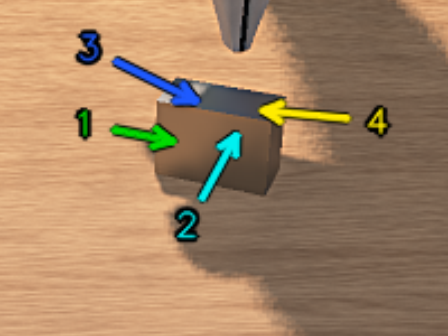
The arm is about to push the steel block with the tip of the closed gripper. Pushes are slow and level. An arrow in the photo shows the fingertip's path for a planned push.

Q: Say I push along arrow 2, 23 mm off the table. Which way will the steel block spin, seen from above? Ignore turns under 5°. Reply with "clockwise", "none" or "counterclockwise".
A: counterclockwise
